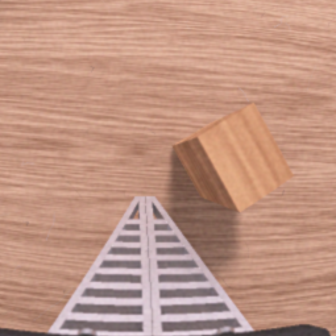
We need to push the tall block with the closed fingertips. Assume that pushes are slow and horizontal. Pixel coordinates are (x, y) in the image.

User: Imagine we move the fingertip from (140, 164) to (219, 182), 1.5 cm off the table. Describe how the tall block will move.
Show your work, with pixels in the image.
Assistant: In the image, it goes mostly right.
The center of mass is at (222, 158). Projected to the push's height, it's at (213, 159).
The push's line passes below the center of mass.
Pushing right, below the center of mass, turns it counterclockwise.
Answer: It slides, and turns counterclockwise by about 35° (seen from above).
